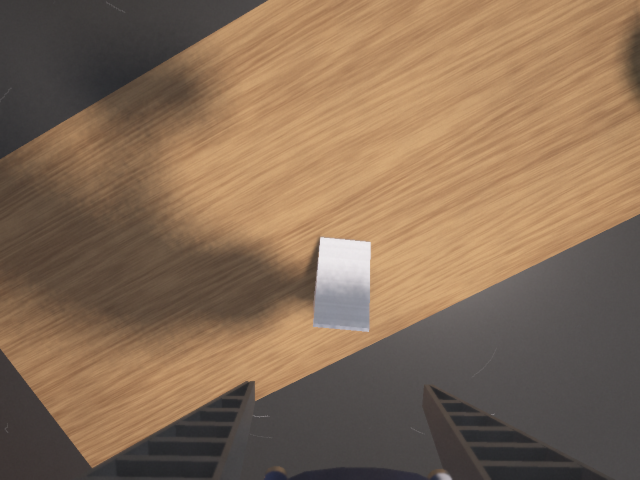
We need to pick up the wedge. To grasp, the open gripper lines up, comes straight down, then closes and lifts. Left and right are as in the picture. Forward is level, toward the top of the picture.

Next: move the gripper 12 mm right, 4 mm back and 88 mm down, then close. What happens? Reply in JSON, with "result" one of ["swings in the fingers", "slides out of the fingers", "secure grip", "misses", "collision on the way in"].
{"result": "secure grip"}
